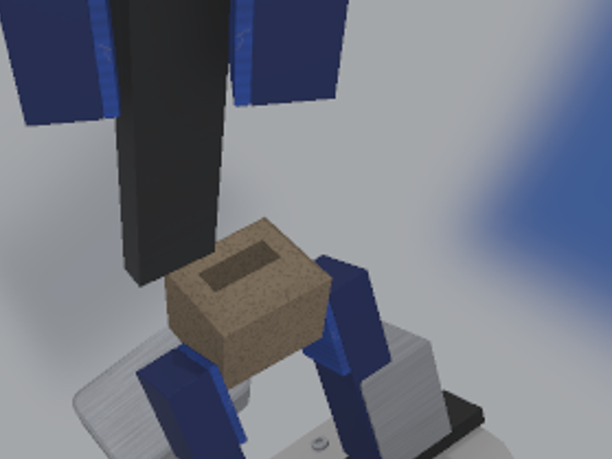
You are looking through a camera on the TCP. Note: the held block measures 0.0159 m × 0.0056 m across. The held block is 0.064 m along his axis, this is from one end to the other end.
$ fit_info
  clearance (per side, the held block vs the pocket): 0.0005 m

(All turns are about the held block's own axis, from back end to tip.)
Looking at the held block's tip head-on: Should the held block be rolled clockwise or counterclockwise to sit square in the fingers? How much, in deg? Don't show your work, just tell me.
Counterclockwise, 31.0°

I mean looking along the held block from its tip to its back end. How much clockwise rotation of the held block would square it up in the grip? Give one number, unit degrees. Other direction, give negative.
-31.0

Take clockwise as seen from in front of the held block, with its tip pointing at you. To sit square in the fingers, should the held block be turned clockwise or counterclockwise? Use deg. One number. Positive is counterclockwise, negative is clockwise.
31.0

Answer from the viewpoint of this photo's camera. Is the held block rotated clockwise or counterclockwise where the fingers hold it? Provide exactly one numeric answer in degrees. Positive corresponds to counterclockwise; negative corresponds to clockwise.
31.0
